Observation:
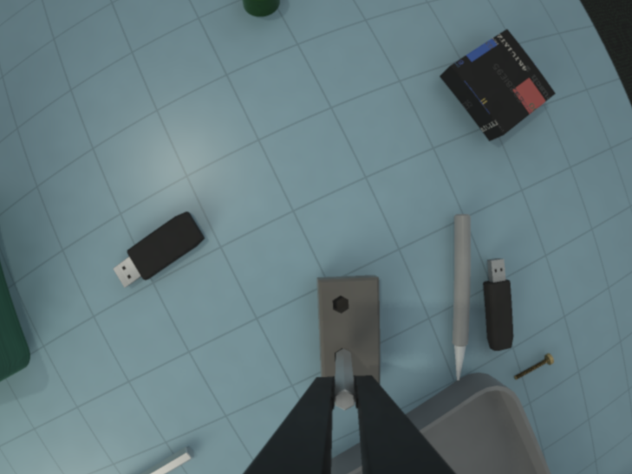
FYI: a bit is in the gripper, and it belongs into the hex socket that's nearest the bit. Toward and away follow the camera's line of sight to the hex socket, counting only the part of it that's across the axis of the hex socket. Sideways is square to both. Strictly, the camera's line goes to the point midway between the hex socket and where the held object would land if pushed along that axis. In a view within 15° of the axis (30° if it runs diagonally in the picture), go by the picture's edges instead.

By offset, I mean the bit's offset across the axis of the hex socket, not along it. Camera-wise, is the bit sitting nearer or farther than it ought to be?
nearer
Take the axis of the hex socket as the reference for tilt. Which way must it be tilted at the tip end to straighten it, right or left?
left
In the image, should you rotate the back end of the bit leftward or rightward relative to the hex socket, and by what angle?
Rightward, 6°
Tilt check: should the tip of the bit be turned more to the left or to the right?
left
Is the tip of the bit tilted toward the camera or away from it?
away
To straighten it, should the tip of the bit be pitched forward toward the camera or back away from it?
The tip should be pitched forward toward the camera.
